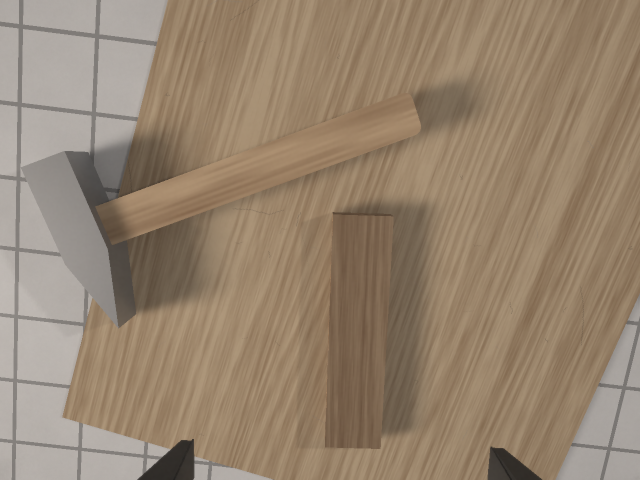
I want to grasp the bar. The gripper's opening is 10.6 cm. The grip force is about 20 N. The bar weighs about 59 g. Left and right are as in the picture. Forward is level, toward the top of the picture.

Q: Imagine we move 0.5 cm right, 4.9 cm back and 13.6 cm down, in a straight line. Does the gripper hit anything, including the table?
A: No

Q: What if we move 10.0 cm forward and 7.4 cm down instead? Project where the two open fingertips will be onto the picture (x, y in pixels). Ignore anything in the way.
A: (226, 172) and (446, 177)

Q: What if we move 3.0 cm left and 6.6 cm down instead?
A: (169, 375) and (382, 380)
